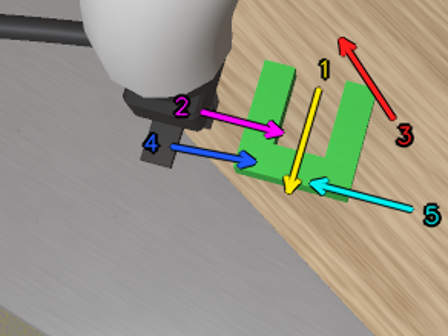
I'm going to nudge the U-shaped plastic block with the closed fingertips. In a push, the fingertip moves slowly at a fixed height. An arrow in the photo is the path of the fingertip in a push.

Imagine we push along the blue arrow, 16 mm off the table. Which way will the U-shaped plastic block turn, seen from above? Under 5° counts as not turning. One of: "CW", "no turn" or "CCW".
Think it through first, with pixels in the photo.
The push goes from (172, 146) to (253, 161).
In the photo, it goes mostly right.
The center of mass is at (304, 138).
The push's line passes below the center of mass.
Pushing right, below the center of mass, turns it counterclockwise.
Answer: CCW
